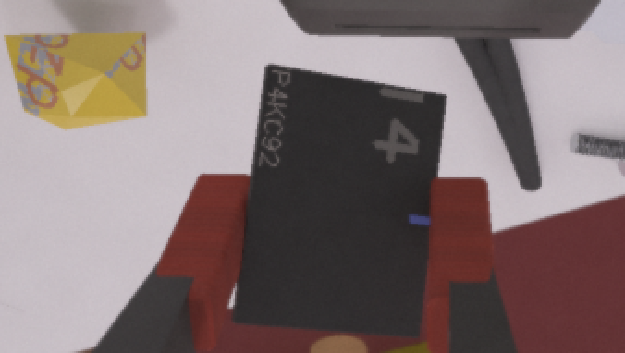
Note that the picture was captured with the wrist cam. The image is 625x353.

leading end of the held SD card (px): (358, 80)
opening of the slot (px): (435, 29)
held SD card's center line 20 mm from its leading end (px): (339, 235)
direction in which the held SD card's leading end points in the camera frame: [0.11, -0.99, 0.09]
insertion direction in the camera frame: [0.02, -1.00, 0.08]
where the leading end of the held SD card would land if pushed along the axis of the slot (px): (359, 41)

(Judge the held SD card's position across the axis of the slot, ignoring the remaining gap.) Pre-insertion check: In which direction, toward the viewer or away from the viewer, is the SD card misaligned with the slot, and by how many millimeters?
Away from the viewer, 9 mm

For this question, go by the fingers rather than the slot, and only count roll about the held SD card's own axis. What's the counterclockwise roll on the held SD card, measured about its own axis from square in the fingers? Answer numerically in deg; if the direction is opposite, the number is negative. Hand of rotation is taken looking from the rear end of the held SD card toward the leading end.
-22.0

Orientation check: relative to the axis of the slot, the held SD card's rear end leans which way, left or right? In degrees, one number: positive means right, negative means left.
-5.6

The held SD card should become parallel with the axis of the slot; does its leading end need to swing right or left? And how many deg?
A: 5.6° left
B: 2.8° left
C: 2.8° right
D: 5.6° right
A

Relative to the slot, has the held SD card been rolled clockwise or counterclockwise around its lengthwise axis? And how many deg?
22.0° clockwise

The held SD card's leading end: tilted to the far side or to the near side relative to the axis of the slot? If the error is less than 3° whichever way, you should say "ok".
ok
